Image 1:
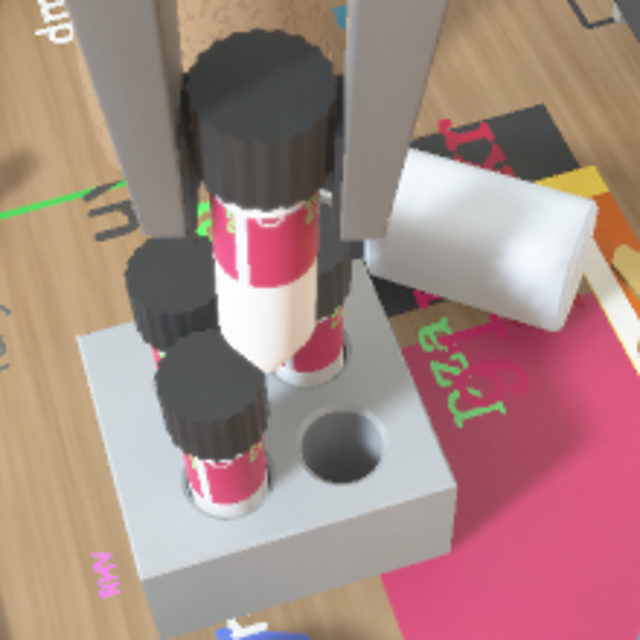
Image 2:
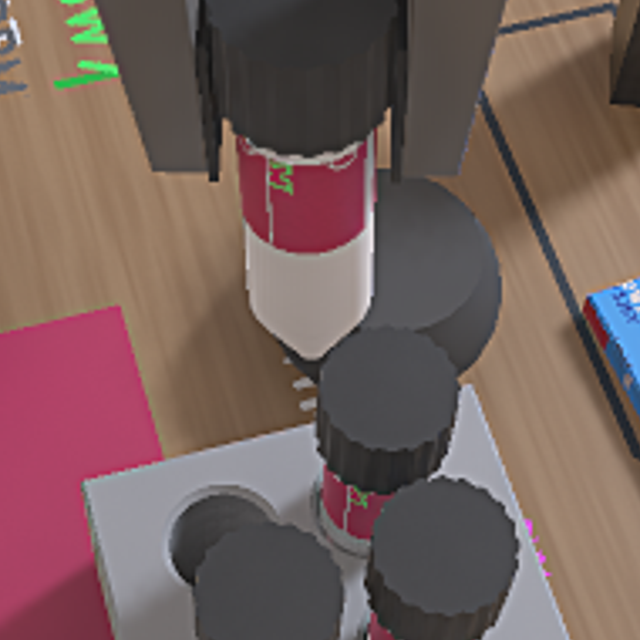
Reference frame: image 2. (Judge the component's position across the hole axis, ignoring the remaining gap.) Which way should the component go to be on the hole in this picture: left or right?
left

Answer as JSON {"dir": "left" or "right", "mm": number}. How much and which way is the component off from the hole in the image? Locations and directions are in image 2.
{"dir": "right", "mm": 11}

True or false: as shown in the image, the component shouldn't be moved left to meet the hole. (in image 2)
False

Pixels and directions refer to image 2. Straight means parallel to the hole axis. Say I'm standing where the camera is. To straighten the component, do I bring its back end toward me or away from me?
Toward

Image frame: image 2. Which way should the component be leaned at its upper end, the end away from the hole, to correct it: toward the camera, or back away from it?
Toward the camera

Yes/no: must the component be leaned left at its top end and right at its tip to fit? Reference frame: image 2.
no

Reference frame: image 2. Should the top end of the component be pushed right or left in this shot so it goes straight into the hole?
Right.

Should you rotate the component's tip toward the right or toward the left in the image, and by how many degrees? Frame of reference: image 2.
Toward the left, 3°

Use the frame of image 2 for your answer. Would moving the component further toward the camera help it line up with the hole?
Yes

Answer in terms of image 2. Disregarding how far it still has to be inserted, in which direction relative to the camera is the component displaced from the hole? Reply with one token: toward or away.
away

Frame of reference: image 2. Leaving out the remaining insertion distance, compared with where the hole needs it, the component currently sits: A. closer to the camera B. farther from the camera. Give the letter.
B
